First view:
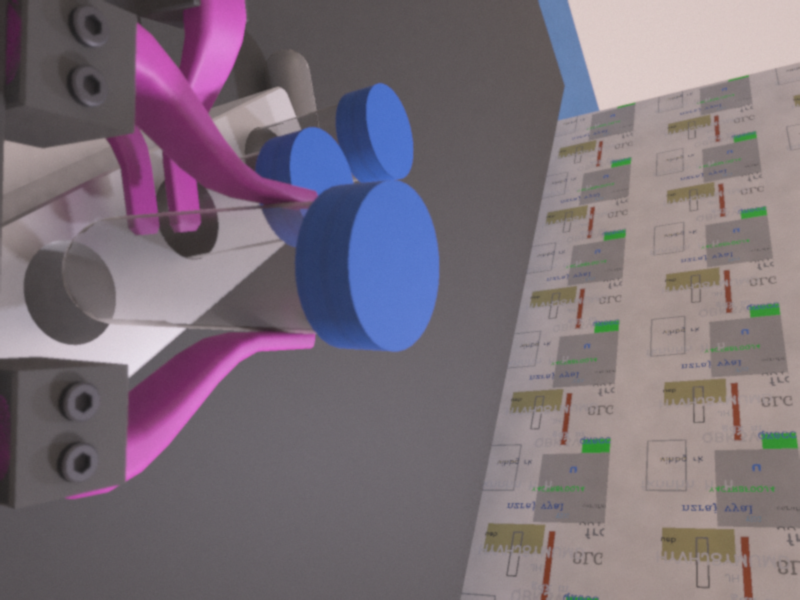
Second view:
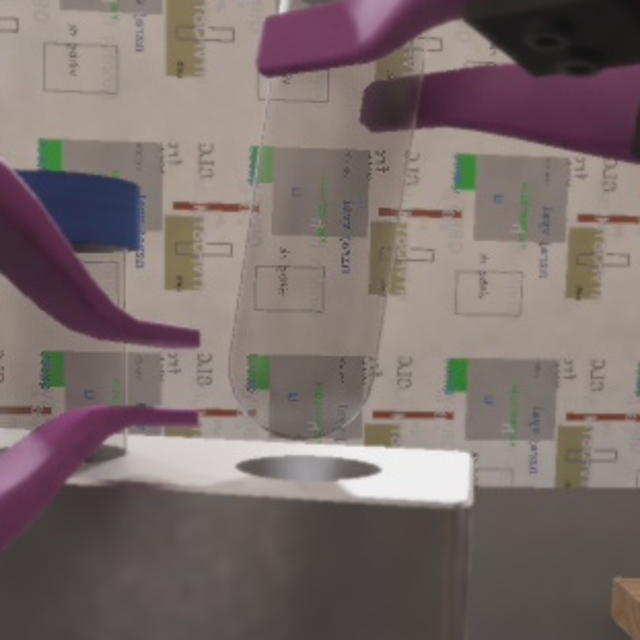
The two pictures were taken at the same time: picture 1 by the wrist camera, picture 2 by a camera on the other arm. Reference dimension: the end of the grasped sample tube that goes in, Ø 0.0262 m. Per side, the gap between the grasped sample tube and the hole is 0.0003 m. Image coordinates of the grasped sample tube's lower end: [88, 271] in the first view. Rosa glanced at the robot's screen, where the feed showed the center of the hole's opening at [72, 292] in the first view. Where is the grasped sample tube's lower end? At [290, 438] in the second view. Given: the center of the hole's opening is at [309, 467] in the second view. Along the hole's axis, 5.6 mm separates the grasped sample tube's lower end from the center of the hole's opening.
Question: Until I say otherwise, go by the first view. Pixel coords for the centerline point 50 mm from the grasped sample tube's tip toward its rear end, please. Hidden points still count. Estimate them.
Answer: [234, 269]

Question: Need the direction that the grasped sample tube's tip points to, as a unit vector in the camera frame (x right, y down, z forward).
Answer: [-0.85, -0.01, 0.52]

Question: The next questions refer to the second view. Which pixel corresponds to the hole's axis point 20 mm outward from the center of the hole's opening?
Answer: [311, 356]

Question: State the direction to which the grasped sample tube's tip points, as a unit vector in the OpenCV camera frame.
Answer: [-0.15, 0.99, 0.06]

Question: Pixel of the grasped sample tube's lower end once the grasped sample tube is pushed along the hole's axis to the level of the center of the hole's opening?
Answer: [289, 469]

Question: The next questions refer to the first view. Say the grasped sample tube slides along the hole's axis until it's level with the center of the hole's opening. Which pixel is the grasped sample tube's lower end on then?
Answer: [73, 274]

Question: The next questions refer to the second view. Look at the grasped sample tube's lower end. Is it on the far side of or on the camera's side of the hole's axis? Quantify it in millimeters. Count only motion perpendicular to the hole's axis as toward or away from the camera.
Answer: Camera's side, 3 mm

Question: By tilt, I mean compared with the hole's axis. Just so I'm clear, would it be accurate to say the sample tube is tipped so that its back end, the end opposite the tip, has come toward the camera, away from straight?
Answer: No

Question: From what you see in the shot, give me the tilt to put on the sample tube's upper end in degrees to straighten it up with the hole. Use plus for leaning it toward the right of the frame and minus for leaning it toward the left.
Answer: -8°
